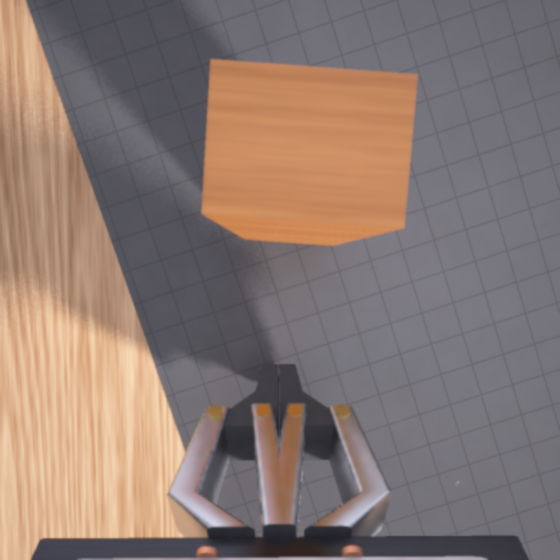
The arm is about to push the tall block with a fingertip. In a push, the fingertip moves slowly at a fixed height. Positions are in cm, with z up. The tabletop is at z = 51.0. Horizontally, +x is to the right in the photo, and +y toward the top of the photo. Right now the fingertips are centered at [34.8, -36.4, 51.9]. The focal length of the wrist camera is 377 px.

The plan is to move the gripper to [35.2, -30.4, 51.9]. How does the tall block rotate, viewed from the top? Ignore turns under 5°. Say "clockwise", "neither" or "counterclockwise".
neither

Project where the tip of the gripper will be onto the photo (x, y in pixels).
[290, 226]

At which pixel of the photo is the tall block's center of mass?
[296, 190]

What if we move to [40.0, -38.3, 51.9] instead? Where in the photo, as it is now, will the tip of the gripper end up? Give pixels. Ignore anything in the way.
[413, 430]

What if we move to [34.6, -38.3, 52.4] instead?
[274, 435]

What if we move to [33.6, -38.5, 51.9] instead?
[248, 434]

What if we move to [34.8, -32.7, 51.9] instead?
[279, 287]
